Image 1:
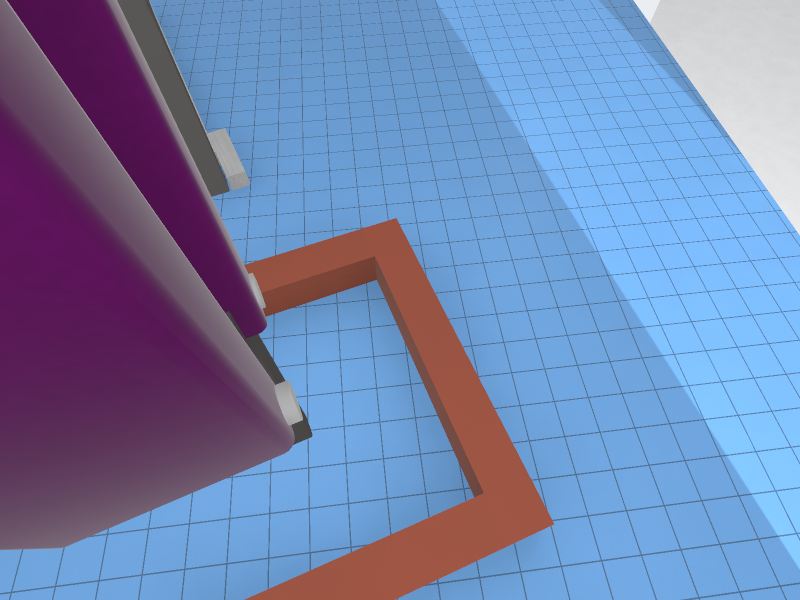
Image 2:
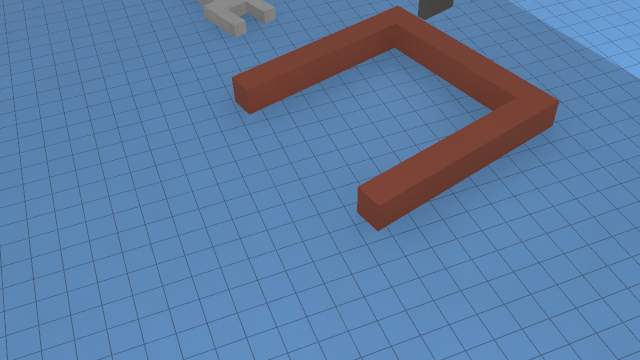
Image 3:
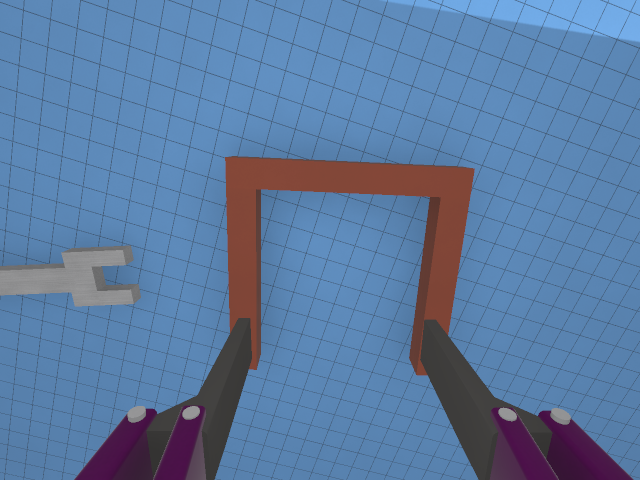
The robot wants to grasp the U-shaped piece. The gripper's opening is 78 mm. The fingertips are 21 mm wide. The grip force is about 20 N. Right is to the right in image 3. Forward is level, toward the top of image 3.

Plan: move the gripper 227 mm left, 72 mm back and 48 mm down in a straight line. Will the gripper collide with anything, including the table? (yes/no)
no
